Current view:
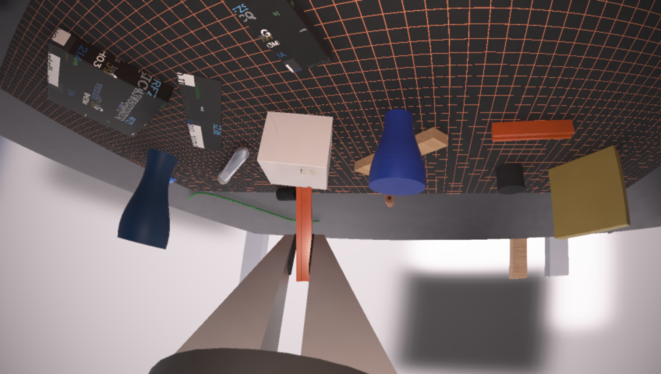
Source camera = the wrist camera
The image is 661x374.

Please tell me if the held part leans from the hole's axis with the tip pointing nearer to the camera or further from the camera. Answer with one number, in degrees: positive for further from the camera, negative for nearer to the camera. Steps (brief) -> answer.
If it were straight, the held part would be seen about 74° from end-on
It's seen about 78° from end-on
Its tail end leans 78 - 74 = 4° further from the camera, so its tip points nearer to the camera
=> -4
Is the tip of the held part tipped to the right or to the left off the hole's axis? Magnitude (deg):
8 deg left
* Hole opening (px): (308,172)
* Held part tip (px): (304,188)
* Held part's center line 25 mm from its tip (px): (304,229)
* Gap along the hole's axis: 10.7 mm
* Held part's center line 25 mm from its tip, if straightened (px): (298,228)
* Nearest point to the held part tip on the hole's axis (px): (305,188)
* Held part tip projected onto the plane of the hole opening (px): (306,172)
